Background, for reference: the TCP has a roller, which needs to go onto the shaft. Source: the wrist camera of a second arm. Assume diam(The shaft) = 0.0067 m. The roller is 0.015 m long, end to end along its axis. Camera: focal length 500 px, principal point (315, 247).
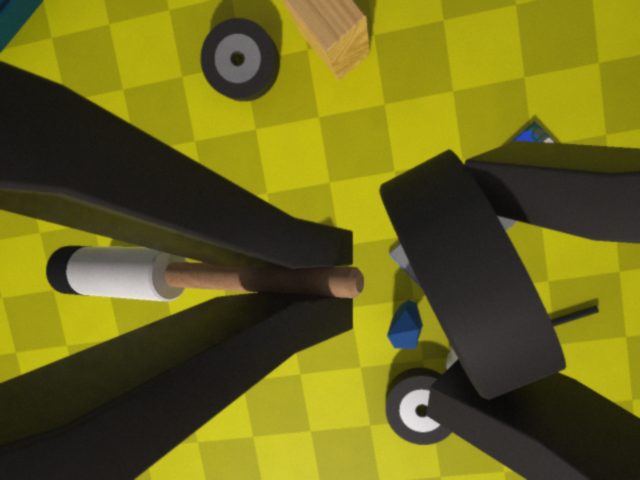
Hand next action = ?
Swing the roller's rear end 27.8 degrees toward the bottom of the picture and 12.9 degrees to the near side, pivoting on its leading end. Shift the roller 1 mm to the far side. Then guide it straight on.
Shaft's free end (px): (360, 282)
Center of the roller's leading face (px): (429, 288)
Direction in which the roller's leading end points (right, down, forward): [-0.87, 0.44, 0.21]
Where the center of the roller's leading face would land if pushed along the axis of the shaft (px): (357, 285)
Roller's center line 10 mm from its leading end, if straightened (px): (483, 291)
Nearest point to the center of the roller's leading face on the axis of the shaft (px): (431, 285)
